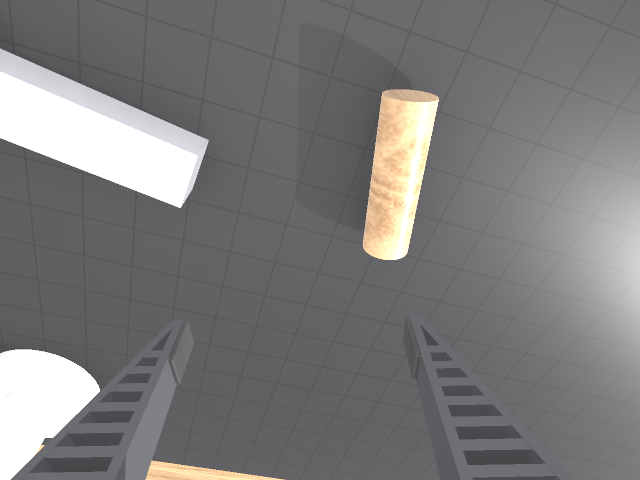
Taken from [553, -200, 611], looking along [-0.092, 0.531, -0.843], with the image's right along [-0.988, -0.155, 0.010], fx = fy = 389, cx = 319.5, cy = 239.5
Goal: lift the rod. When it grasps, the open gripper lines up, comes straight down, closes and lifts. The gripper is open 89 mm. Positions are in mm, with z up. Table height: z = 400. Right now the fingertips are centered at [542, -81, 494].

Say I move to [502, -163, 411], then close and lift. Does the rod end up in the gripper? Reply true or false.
true

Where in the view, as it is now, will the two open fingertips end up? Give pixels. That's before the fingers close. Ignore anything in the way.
[316, 100] and [494, 97]
